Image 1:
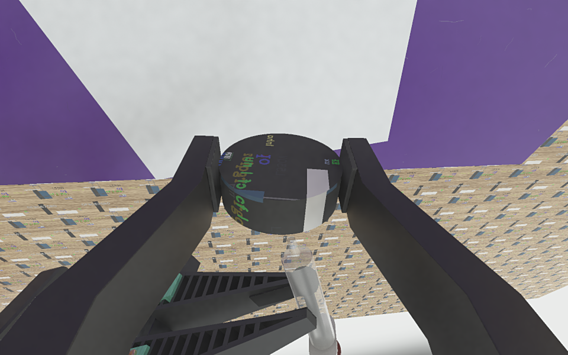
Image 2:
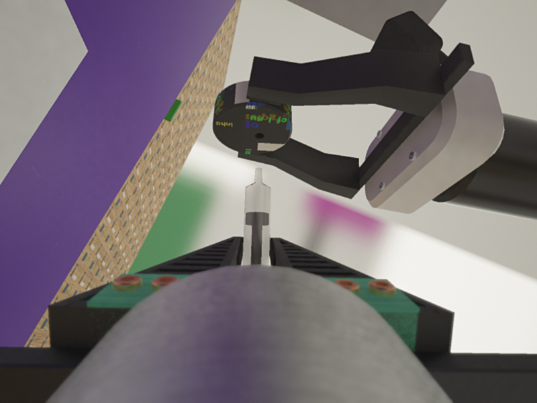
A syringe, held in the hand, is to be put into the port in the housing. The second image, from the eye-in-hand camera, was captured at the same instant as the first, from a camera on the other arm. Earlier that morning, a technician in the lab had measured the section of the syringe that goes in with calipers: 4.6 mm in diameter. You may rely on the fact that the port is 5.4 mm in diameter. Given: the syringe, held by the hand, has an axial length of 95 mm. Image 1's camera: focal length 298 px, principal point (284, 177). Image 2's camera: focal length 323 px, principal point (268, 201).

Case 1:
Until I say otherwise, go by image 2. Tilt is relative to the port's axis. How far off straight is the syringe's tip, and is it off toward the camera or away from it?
16°, toward the camera
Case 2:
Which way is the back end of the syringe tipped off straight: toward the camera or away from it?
The back end is tipped away from the camera.
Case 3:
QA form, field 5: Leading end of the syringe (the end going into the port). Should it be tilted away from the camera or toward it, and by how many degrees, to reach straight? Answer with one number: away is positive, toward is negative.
16°
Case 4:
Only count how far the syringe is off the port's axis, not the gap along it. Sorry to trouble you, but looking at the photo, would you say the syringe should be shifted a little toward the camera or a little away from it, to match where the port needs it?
toward
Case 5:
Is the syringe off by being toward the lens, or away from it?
Away from the lens, 2.9 mm.
